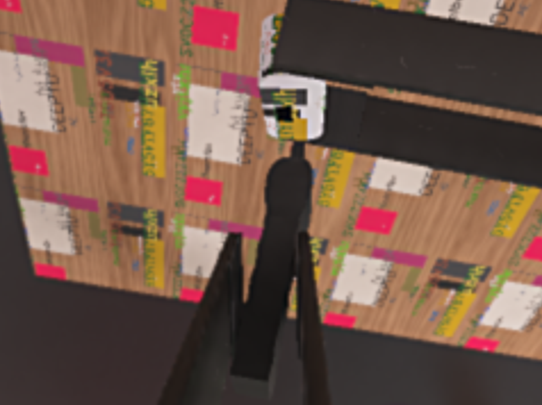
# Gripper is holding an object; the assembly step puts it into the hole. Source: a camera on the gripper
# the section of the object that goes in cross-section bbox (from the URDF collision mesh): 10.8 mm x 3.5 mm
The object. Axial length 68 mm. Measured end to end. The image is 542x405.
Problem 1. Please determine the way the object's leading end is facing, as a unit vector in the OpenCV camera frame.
[0.18, -0.81, 0.56]
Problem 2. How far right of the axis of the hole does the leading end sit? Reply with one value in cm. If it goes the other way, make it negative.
0.5
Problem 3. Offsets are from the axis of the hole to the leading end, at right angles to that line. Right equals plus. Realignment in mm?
-5 mm
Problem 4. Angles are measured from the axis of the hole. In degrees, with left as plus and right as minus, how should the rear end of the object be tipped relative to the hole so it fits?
-7.3°
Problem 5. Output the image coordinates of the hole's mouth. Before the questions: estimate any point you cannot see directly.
(284, 114)
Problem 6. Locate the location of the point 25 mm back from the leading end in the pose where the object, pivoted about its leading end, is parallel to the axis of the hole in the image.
(295, 235)
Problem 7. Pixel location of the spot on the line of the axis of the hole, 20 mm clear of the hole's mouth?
(280, 178)
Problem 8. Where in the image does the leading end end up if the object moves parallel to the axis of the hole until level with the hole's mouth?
(301, 114)
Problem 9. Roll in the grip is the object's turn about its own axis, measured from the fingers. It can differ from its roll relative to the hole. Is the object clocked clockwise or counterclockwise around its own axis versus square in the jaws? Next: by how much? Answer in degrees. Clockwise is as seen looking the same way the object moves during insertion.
Unclear from this view: somewhere between 20.0 degrees clockwise and 9.0 degrees counterclockwise. A closer look or another angle would help.
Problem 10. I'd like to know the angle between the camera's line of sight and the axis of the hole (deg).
67.7 degrees
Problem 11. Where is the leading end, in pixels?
(299, 151)
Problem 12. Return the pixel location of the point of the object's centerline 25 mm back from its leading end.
(284, 223)
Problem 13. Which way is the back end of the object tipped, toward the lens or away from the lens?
Toward the lens
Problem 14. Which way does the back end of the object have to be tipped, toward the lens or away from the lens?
Away from the lens
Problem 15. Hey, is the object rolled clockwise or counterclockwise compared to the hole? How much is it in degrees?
Hard to tell from this view: somewhere between 7.0 degrees clockwise and 22.0 degrees counterclockwise. I'd look again from closer, or from another side.
